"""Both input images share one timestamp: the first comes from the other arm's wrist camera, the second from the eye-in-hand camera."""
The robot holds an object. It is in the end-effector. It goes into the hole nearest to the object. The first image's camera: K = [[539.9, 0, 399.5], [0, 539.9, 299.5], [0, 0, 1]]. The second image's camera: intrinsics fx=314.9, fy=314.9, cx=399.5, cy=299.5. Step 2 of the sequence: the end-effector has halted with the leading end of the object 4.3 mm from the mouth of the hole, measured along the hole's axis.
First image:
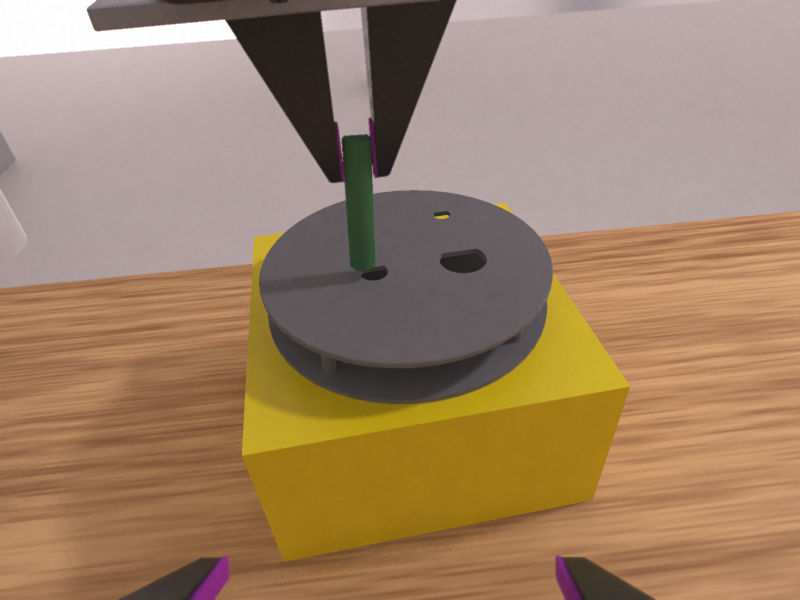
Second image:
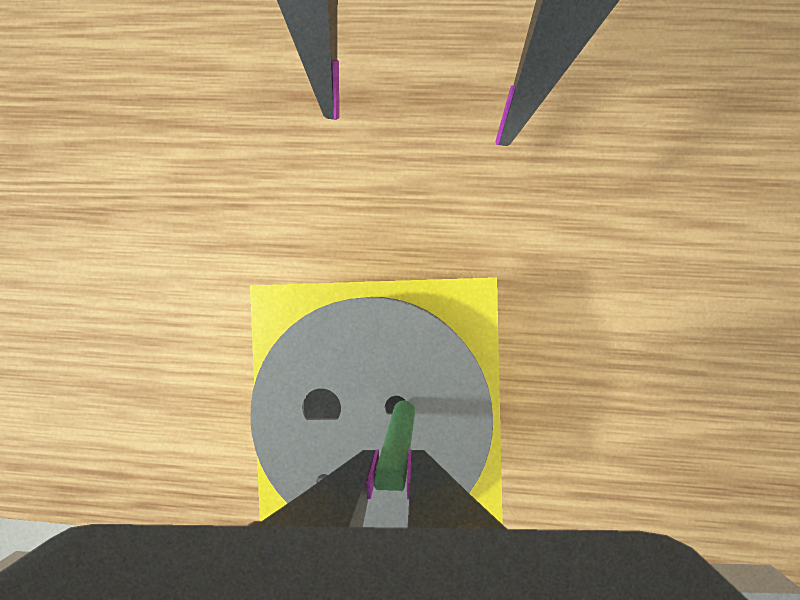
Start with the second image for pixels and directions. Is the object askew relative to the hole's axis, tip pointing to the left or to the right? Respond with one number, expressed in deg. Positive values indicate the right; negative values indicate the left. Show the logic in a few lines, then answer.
Tip at (404,410)
50 mm back along its center line: (389,480)
If it were straight, that would be at (397,470)
The difference has a component of 6.9 px to the left
At about 3.21 px/mm, that's 6.9 / 3.21 = 2.1 mm
Its back end leans asin(2.1 / 50) = 2° that way, so its tip points to the right
Final answer: 2

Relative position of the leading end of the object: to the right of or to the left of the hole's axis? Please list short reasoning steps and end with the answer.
Tip at (404,410), hole at (396,407)
Gap along the axis ≈ 4.3 mm
Pushed straight in, it lands at (404,407)
Its miss has a component of 8.4 px to the right
Scale that way ≈ 2.07 px/mm
Offset = 8.4 / 2.07 = 4.1 mm
Final answer: Right

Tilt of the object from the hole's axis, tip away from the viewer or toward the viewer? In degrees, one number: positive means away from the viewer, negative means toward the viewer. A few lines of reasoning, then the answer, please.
Tip at (404,410)
50 mm back along its center line: (389,480)
If it were straight, that would be at (397,470)
The difference has a component of 11.0 px away from the viewer
At about 3.14 px/mm, that's 11.0 / 3.14 = 3.5 mm
Its back end leans asin(3.5 / 50) = 4° that way, so its tip points toward the viewer
Final answer: -4

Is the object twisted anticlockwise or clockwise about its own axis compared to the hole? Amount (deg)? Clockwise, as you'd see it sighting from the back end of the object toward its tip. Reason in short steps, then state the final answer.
Across its tip, its midline runs from (394,410) to (414,410)
Matched to the hole, that would run from (394,410) to (414,410)
So it's rolled about 0°
Final answer: 0°
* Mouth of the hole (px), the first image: (374,272)
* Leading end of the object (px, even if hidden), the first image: (362,264)
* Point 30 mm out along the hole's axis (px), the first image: (367,206)
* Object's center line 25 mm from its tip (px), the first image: (359,207)
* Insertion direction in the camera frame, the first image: [0.05, 0.77, 0.63]
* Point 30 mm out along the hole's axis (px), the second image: (391,435)
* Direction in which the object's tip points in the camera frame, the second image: [0.11, -0.09, 0.99]
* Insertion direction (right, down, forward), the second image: [0.06, -0.03, 1.00]
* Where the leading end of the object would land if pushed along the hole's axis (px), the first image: (363,273)

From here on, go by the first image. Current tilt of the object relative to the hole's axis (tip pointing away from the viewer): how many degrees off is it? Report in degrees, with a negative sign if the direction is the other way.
-4

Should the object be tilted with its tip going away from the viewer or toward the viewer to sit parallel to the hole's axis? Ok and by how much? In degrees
4° away
